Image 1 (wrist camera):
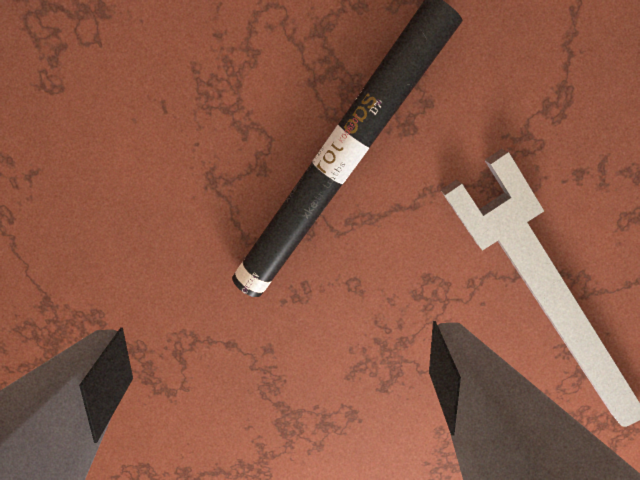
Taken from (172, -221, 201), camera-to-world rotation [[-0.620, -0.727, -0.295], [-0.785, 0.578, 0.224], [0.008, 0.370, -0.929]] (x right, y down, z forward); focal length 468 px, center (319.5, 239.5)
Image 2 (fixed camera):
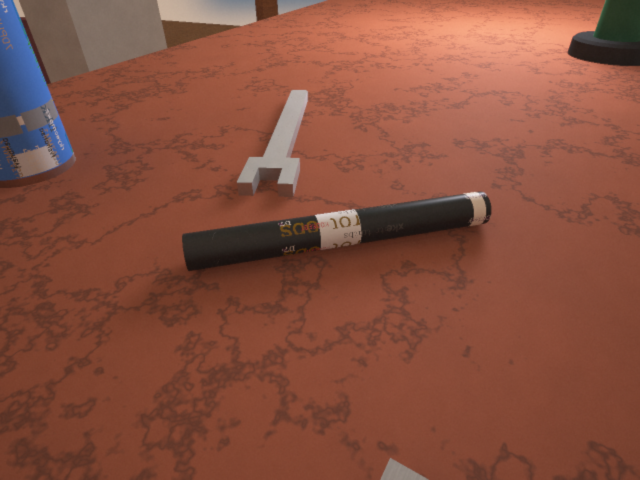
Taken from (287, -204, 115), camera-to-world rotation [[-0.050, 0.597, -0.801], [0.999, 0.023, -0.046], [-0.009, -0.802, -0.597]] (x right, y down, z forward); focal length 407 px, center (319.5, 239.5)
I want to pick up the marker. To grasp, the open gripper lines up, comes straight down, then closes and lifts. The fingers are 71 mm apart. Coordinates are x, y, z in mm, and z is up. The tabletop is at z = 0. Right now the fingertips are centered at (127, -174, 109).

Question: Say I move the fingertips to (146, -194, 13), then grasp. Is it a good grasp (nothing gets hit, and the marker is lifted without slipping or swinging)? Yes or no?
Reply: No
